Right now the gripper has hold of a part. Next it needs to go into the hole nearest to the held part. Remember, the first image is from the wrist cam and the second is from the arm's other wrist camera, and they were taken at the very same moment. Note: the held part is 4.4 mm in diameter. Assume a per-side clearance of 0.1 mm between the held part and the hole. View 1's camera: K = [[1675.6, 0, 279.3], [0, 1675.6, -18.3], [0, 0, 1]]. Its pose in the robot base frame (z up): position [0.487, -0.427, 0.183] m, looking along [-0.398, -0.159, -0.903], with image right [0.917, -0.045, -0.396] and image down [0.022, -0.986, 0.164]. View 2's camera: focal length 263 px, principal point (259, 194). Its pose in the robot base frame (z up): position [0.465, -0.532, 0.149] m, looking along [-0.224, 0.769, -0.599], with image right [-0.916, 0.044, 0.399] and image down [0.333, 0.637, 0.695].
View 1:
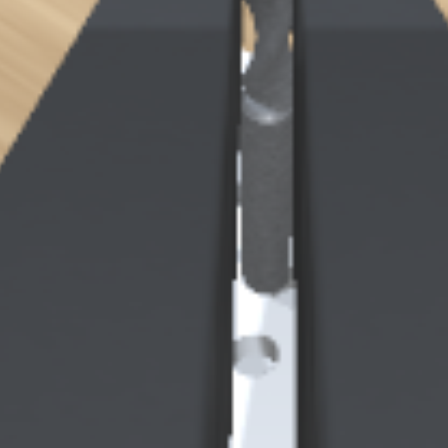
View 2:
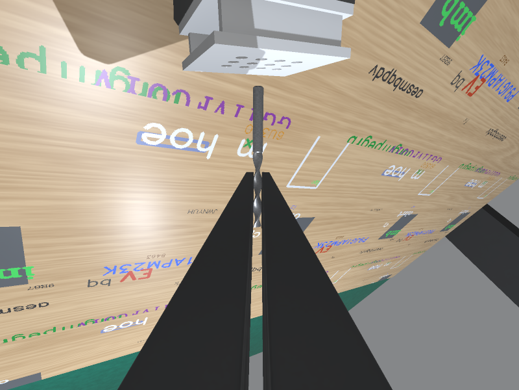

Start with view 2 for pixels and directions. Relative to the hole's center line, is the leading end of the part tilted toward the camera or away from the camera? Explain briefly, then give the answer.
If it were straight, the part would be seen about 84° from end-on
It's seen about 77° from end-on
Its tail end leans 84 - 77 = 7° toward the camera, so its leading end points away from the camera
Answer: away

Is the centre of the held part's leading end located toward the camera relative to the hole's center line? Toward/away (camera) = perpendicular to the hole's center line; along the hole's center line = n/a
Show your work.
View 2: leading end at (258, 86), hole at (261, 59)
View 1: leading end at (266, 275), hole at (253, 353)
Let g be the gap along the axis, d the offset away from view 2's camera, and s the offset to the right in view 2
s ≈ -1.4 mm
In view 2 it looks 9.9 mm out along the axis: 0.98 g + 0.19 d = 9.9
In view 1 it looks 6.7 mm out along the axis: 0.56 g + 0.83 d + 0.04 s = 6.7
Solving: g = 9.8 mm, d = 1.5 mm
Answer: no

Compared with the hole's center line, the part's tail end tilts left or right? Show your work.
Leading end at (258, 86)
50 mm back along its center line: (257, 204)
If it were straight, that would be at (260, 201)
The difference has a component of 3.4 px left
At about 2.19 px/mm, that's 3.4 / 2.19 = 1.6 mm
Its tail end leans asin(1.6 / 50) = 2° that way, so its leading end points right
Answer: left
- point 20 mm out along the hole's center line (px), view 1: (245, 217)
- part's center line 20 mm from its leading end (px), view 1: (267, 148)
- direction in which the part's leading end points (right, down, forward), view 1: [-0.01, 0.64, 0.76]
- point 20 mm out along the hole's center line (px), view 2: (262, 112)
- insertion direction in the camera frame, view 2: [-0.02, -0.96, -0.28]
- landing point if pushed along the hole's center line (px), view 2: (257, 60)
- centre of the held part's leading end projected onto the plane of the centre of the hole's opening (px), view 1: (268, 339)

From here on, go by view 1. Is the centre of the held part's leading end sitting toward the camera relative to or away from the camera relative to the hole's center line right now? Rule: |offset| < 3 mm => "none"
none

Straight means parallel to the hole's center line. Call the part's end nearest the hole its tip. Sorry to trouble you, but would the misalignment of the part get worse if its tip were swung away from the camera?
Yes
